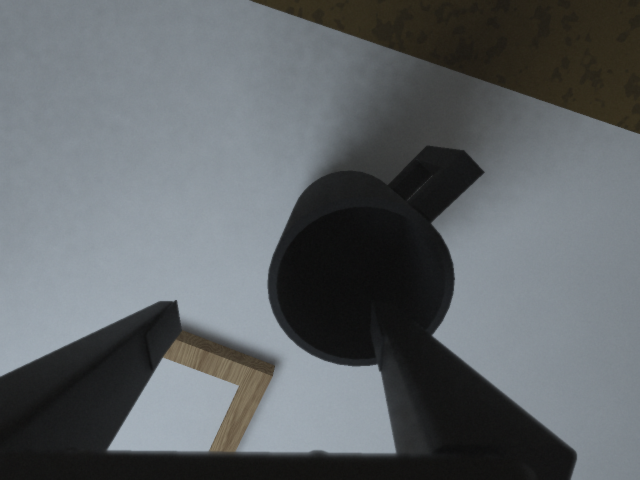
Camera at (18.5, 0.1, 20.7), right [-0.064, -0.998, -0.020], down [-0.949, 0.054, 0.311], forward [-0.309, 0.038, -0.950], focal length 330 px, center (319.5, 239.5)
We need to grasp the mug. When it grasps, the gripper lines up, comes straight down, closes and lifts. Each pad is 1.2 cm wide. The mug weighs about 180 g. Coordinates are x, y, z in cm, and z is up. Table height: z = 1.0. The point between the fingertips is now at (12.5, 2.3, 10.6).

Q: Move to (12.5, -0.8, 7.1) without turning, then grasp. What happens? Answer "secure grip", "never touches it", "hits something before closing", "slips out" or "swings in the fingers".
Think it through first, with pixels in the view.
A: Open fingertips: (280, 270) and (430, 270)
Their height above the table: 6.1 cm
Way in: a finger hits the mug at (271, 298).
Answer: hits something before closing
